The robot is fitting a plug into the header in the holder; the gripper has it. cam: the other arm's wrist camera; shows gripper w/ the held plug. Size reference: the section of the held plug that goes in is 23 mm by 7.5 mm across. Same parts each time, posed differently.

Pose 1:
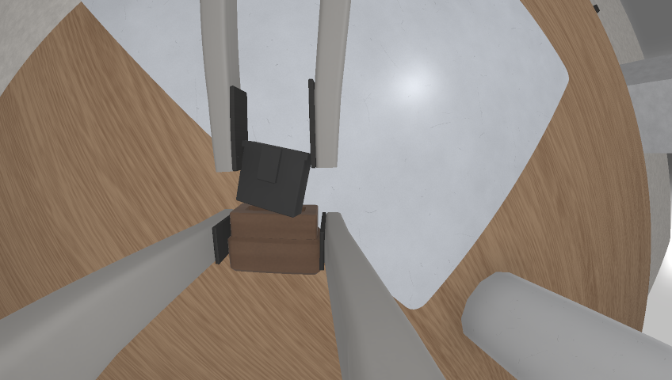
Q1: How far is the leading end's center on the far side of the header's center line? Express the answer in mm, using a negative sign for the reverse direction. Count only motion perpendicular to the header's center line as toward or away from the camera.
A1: -13.1
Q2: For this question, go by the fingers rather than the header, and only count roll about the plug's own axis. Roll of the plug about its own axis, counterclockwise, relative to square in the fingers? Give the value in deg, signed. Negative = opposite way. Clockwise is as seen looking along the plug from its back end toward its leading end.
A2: -13
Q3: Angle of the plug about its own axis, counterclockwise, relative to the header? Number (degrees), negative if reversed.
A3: -16
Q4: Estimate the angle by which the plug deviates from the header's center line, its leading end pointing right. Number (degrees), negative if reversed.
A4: -10
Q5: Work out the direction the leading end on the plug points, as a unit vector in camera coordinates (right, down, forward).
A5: [-0.21, 0.96, 0.16]

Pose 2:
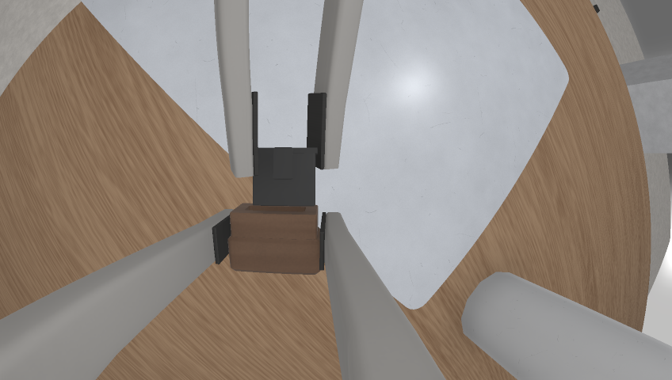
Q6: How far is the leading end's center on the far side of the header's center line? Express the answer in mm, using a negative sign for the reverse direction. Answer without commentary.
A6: -6.3
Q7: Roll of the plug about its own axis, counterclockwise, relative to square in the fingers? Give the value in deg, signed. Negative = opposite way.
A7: -25
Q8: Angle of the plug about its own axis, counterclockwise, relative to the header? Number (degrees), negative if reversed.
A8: 0
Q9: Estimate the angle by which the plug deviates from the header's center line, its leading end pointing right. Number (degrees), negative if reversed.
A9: -1
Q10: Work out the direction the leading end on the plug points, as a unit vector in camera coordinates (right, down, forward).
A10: [-0.01, 1.00, 0.01]

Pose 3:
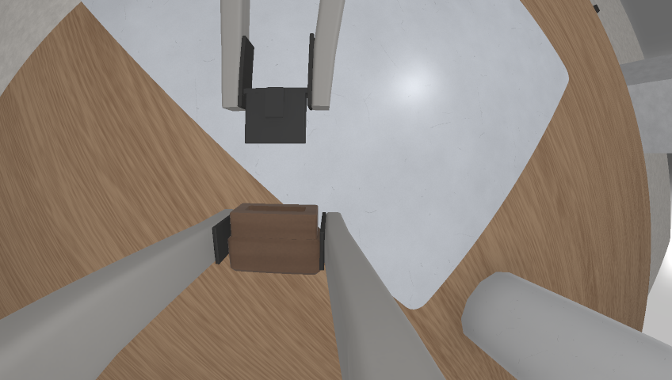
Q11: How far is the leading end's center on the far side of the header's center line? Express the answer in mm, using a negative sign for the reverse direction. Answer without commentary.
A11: 0.0
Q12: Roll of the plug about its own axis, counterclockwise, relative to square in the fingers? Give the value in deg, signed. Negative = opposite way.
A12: 0
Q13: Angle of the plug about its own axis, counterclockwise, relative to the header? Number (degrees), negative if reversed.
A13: 0
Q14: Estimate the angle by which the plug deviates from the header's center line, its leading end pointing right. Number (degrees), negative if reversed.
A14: 0
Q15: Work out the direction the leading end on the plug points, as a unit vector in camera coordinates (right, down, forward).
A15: [-0.02, 0.99, 0.16]

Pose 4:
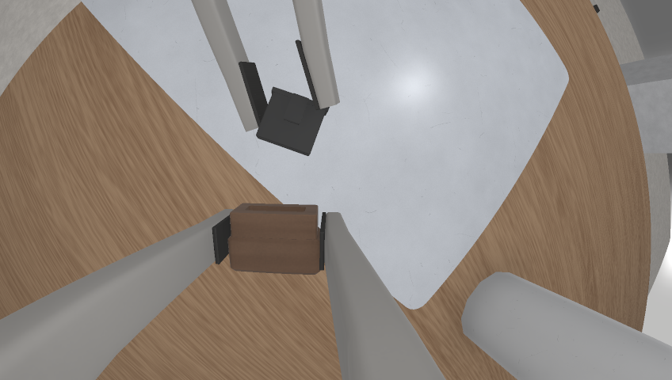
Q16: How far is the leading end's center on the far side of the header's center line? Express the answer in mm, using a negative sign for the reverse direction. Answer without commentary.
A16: 5.1
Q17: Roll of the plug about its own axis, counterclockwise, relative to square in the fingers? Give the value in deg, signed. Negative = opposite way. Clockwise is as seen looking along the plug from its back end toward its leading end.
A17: 26
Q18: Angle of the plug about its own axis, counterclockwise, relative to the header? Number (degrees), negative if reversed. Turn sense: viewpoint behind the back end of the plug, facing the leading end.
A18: 6
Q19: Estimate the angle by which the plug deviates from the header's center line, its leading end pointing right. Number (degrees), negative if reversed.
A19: -20
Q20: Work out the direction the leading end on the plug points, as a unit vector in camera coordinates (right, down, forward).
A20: [-0.33, 0.94, -0.03]

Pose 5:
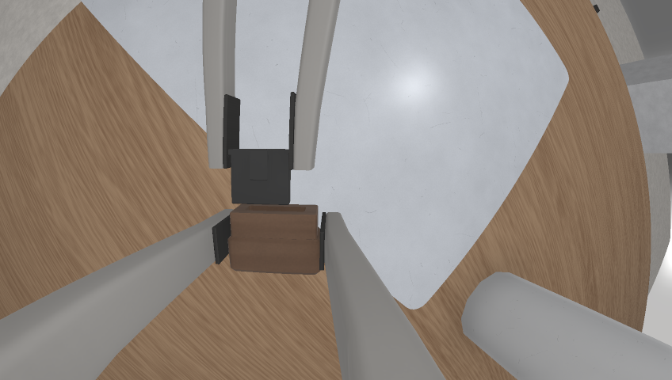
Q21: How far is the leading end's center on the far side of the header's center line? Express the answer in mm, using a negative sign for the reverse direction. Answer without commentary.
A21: 1.4
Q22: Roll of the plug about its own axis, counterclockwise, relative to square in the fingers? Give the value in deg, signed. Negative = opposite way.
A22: 5
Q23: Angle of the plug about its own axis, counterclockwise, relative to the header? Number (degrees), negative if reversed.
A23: 2
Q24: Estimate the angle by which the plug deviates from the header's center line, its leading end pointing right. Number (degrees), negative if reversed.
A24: 0
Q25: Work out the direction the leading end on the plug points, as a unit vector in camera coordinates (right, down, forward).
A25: [-0.03, 0.99, 0.17]
